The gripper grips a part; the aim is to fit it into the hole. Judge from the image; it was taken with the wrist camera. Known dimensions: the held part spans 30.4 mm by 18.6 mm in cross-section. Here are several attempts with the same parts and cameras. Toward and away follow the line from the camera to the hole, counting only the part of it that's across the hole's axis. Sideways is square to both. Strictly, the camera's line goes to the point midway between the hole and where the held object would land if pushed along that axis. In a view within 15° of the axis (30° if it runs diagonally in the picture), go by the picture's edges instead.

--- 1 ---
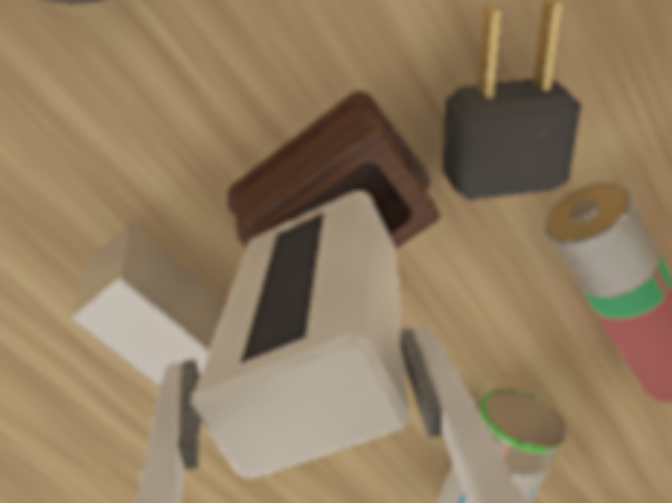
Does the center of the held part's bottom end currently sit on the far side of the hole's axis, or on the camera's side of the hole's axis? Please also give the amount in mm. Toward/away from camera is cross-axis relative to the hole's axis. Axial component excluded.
Far side, 2 mm
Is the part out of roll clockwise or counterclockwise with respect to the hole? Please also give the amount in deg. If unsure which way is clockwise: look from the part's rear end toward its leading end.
Clockwise, 10°
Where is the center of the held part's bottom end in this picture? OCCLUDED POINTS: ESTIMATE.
(320, 248)

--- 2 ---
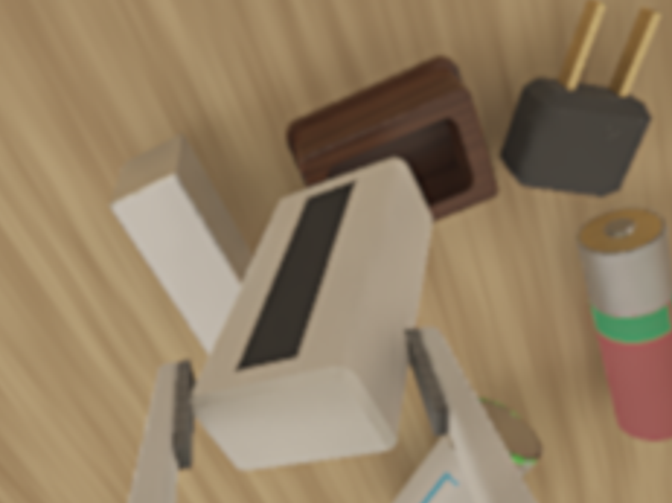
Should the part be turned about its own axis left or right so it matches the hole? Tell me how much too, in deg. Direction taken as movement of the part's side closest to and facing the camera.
Right, 5°
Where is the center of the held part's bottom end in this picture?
(354, 210)

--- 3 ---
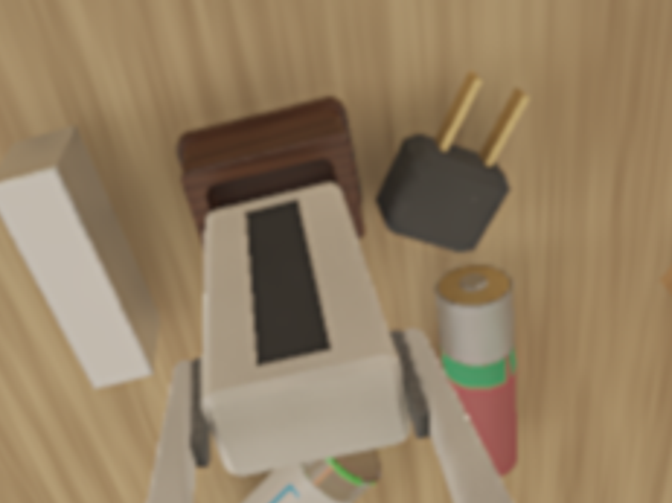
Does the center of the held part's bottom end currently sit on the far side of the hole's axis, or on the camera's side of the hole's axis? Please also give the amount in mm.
0 mm
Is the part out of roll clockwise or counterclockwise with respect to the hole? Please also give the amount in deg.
0°
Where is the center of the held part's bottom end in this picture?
(279, 231)

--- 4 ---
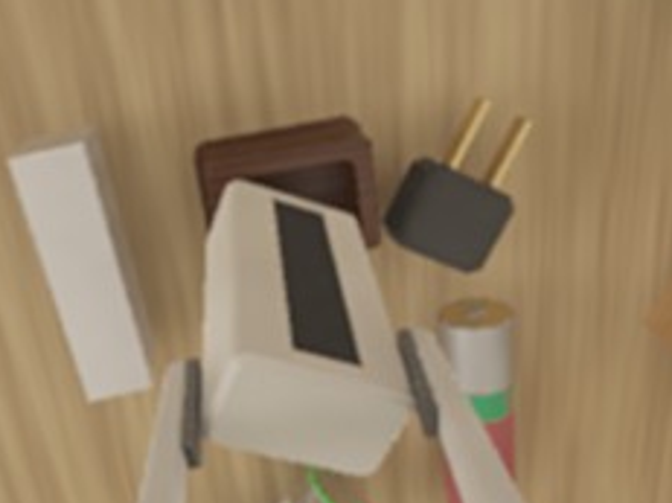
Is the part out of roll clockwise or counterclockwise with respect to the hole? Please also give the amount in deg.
Clockwise, 28°
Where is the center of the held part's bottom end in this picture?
(281, 231)

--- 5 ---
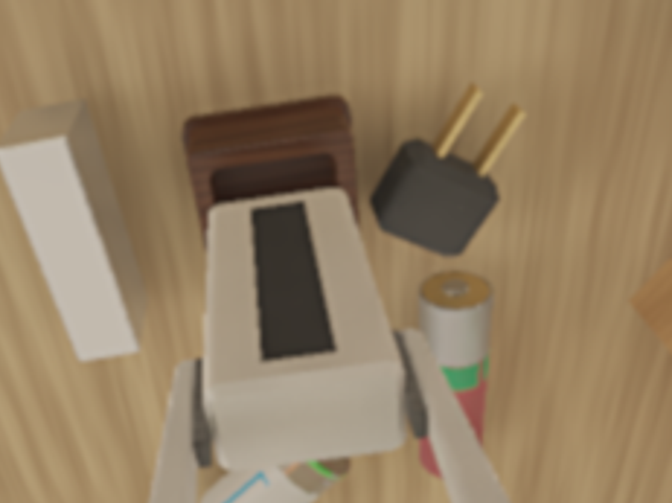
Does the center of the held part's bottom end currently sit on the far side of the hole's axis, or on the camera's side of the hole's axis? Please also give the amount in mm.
0 mm
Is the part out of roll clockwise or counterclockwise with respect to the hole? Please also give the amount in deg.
0°
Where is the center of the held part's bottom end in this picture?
(281, 231)

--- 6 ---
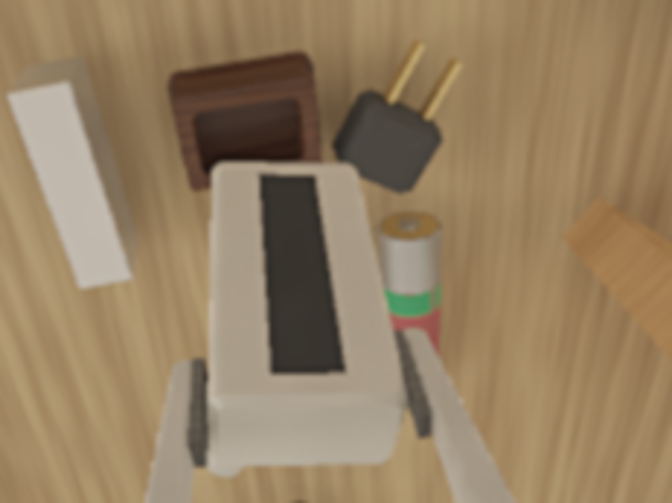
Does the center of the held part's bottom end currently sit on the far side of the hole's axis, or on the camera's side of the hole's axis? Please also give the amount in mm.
Camera's side, 6 mm
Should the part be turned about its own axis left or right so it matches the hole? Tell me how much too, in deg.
Left, 10°
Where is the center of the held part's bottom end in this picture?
(282, 196)

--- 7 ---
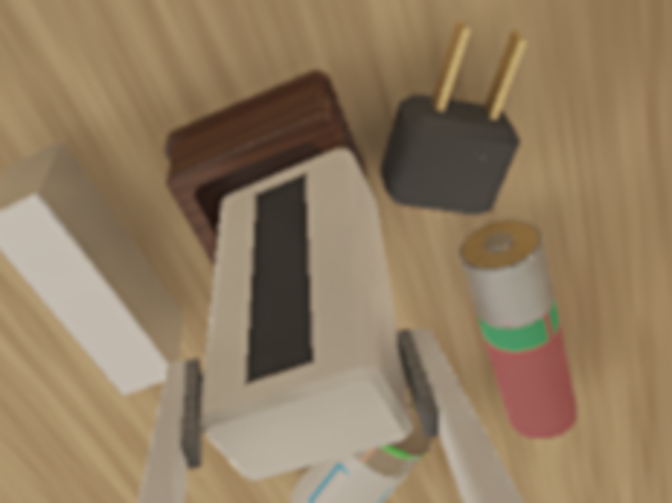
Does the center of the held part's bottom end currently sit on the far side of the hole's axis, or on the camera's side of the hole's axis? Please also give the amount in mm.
Camera's side, 3 mm
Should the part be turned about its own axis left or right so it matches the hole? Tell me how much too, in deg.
Right, 4°
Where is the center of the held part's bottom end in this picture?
(299, 202)

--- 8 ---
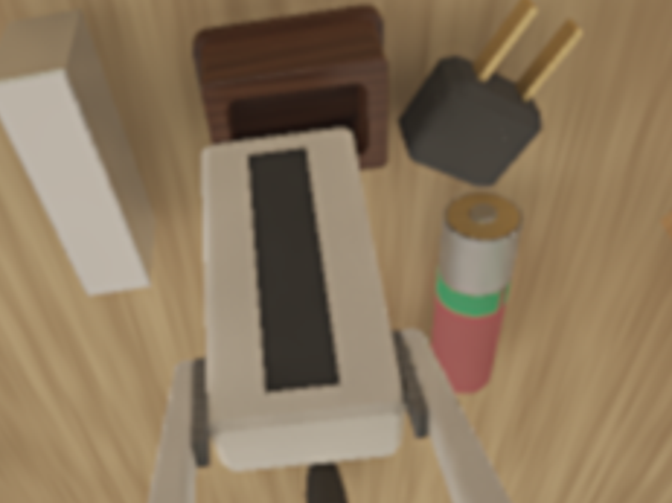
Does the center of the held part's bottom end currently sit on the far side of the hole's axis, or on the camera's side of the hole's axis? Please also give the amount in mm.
Camera's side, 1 mm
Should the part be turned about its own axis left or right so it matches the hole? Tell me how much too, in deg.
0°
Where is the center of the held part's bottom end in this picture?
(279, 166)
